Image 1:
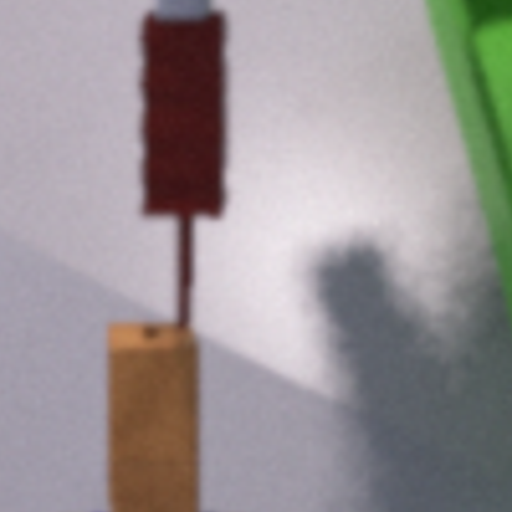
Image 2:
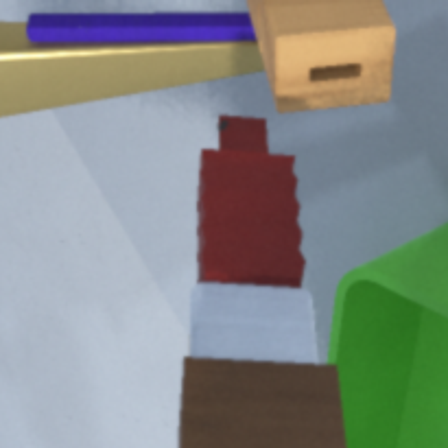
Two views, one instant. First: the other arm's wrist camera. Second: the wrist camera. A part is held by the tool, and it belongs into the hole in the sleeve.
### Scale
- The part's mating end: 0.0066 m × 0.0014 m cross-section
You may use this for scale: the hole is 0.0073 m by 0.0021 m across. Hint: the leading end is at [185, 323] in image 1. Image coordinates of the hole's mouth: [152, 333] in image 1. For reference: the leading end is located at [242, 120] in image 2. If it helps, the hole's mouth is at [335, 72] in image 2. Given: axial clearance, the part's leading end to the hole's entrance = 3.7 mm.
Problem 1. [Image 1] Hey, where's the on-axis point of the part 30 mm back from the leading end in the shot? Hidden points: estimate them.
[185, 70]
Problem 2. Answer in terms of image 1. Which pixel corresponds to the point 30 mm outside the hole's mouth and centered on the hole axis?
[151, 98]
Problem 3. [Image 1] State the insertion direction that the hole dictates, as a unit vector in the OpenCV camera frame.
[0.00, 0.99, -0.11]
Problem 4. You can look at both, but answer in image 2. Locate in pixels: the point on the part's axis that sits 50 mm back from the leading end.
[254, 388]
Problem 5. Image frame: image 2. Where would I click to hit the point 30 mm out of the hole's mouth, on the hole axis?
[382, 207]
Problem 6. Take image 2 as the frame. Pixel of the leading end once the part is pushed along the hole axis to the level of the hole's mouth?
[238, 105]
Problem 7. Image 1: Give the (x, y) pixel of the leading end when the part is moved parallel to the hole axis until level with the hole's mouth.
[185, 354]
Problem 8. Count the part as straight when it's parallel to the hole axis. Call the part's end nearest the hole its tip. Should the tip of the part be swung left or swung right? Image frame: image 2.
It should be swung left.
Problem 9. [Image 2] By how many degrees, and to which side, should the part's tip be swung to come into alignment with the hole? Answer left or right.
6 degrees, left
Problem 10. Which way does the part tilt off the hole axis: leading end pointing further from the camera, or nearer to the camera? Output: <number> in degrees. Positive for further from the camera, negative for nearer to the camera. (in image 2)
2
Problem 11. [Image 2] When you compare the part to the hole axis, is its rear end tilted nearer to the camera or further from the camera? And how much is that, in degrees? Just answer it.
nearer, 2 degrees
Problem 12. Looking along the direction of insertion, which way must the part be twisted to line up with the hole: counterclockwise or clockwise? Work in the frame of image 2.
counterclockwise
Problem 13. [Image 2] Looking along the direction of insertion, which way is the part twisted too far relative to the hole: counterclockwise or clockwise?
clockwise
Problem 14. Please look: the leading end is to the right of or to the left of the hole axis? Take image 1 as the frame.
right
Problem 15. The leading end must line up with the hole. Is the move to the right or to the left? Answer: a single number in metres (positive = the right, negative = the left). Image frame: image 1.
-0.004
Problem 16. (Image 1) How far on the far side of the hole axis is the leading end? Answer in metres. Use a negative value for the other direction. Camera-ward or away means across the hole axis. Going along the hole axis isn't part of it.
-0.013
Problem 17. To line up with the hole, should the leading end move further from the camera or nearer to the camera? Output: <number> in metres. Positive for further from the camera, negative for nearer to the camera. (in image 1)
0.013
